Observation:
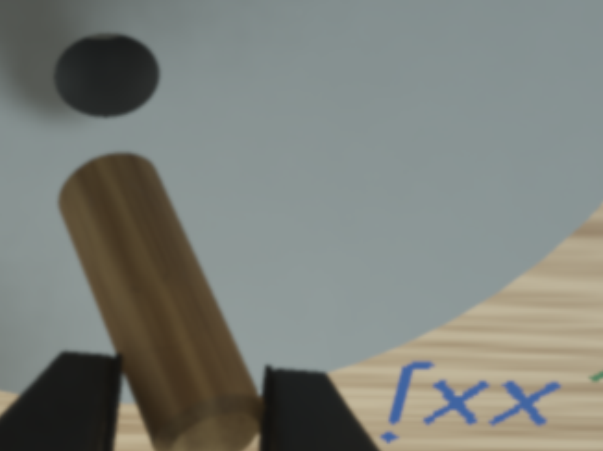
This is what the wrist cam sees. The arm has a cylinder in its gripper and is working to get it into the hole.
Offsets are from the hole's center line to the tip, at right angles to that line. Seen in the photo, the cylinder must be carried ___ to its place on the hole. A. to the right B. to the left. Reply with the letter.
A

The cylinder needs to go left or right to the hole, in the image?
Right

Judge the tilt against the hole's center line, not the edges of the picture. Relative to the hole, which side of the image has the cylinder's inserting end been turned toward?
Left

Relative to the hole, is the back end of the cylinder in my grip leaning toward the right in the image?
Yes

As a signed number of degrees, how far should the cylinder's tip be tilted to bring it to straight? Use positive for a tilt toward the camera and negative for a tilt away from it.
-3°

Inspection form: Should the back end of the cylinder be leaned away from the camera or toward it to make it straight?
The back end should be leaned 3° toward the camera.

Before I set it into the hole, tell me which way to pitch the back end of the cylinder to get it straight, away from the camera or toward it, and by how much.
Toward the camera by 3°

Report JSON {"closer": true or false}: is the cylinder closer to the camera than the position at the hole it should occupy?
{"closer": false}

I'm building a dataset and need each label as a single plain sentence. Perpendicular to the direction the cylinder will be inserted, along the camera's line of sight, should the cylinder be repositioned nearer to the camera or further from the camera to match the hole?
It should be repositioned nearer to the camera.
